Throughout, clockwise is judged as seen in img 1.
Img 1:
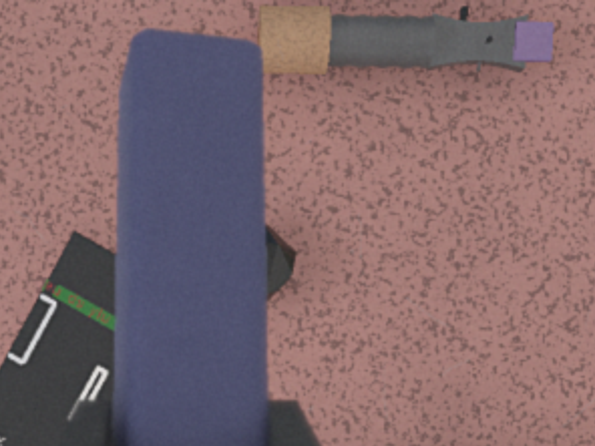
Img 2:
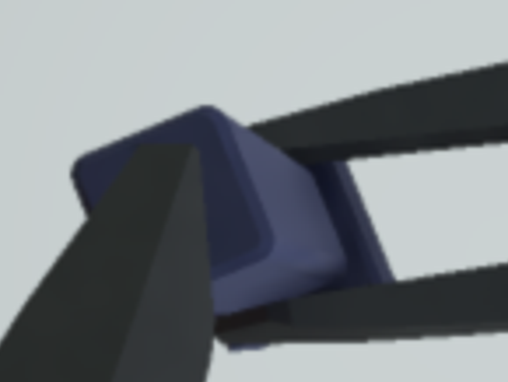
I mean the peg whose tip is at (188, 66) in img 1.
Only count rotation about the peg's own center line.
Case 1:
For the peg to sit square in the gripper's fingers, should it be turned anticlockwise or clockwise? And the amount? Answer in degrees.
Anticlockwise, 11°
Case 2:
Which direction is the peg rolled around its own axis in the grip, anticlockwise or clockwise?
Clockwise
